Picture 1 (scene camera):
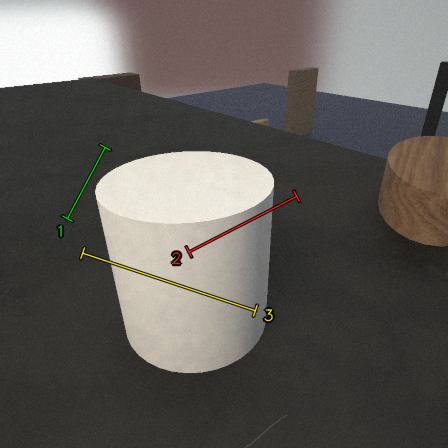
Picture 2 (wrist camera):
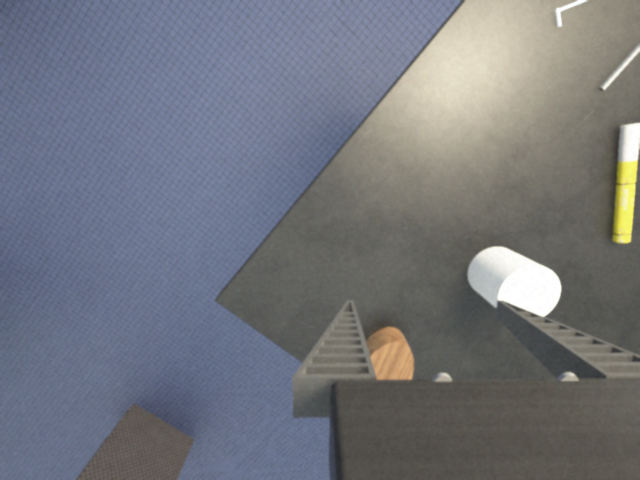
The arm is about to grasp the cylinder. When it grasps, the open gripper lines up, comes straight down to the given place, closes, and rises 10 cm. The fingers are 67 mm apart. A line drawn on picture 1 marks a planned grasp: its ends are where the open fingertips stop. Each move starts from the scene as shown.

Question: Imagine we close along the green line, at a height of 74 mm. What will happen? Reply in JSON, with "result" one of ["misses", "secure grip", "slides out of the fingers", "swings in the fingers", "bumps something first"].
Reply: {"result": "misses"}

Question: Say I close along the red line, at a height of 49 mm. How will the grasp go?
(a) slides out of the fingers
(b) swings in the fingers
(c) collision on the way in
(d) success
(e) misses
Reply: c
